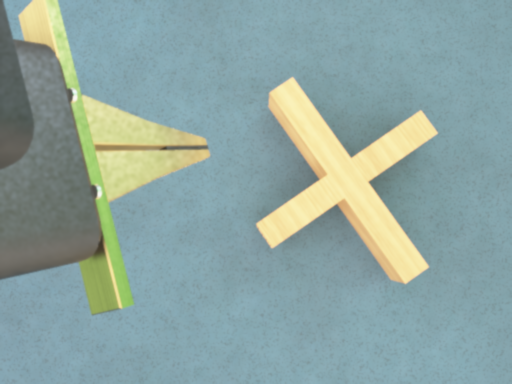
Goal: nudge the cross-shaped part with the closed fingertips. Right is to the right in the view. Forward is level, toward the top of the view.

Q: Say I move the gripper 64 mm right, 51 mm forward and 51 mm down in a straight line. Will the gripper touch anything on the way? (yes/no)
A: no
